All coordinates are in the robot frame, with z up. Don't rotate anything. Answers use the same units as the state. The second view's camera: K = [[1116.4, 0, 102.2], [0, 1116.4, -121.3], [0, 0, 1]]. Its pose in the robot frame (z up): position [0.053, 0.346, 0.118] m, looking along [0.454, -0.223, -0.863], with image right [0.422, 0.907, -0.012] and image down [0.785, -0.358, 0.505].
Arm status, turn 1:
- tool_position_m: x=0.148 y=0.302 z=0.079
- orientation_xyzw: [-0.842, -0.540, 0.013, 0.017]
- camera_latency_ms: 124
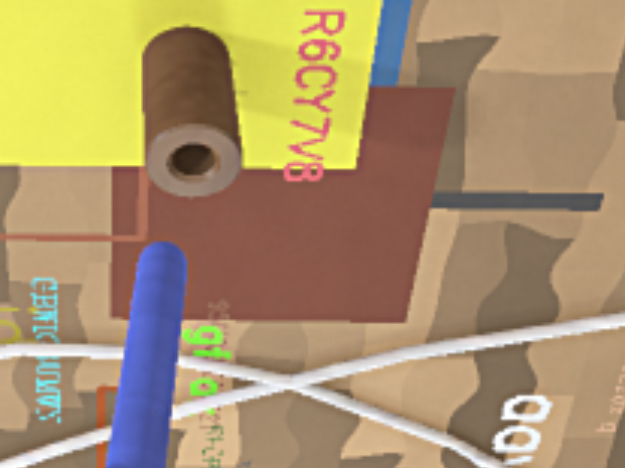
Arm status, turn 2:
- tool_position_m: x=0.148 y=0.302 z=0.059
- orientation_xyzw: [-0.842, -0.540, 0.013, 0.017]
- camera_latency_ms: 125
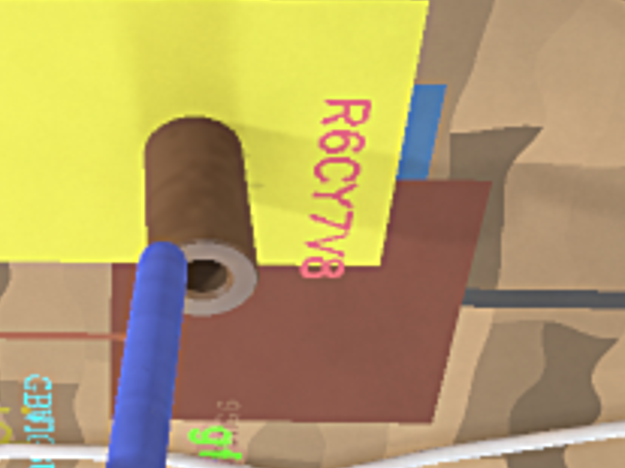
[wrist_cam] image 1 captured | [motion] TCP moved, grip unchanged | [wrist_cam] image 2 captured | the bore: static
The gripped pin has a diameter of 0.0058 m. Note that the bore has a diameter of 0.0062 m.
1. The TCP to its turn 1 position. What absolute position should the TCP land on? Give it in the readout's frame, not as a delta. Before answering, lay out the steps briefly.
Now at x=0.148 y=0.302 z=0.059
Move by x=0.000 y=0.000 z=0.020
x: 0.148 + 0.000 = 0.148
y: 0.302 + 0.000 = 0.302
z: 0.059 + 0.020 = 0.079
Final answer: x=0.148 y=0.302 z=0.079
